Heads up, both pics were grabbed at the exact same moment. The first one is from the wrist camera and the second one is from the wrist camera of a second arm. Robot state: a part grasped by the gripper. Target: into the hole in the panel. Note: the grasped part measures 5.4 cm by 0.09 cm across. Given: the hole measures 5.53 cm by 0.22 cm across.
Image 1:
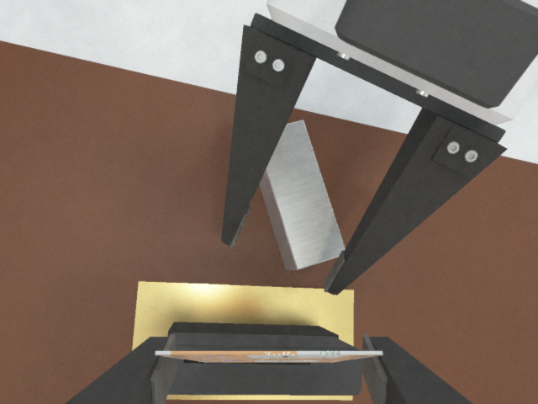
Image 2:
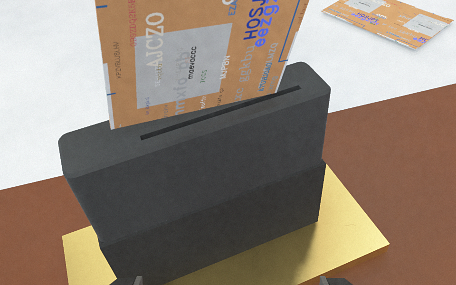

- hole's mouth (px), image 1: (248, 361)
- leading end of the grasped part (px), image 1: (269, 361)
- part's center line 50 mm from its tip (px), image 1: (269, 357)
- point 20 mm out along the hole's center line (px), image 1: (253, 372)
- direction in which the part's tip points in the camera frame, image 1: [0.00, 0.37, 0.93]
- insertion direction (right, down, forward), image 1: [-0.15, 0.16, 0.98]
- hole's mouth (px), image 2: (223, 111)
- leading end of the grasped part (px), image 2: (199, 109)
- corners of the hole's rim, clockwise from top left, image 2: (140, 135), (297, 85), (301, 88), (142, 140)
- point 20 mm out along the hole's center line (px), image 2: (218, 58)
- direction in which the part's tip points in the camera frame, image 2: [-0.16, 0.58, 0.80]
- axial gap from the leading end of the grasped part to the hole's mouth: 5 mm
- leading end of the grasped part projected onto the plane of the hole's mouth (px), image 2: (201, 121)
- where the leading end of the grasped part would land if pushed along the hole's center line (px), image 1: (267, 358)

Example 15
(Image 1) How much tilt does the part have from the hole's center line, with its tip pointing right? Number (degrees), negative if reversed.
+8

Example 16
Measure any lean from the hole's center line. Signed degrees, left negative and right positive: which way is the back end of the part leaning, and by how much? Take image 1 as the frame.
-8°

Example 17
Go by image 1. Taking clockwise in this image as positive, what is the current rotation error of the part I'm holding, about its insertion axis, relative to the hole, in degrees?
-2°

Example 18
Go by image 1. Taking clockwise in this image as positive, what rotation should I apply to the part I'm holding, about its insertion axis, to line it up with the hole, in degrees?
+2°

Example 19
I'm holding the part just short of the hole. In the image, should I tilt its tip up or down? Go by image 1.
Up

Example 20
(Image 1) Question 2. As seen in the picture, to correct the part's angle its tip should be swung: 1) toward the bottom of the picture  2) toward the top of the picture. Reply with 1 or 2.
2

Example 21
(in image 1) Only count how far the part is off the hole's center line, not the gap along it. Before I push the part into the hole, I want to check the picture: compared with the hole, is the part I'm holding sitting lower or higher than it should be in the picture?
higher

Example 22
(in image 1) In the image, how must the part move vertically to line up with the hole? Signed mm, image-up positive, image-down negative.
-1 mm

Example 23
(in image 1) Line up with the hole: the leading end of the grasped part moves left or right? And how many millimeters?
left, 8 mm

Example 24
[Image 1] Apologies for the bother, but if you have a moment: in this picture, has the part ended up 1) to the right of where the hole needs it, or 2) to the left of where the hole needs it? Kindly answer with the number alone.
1
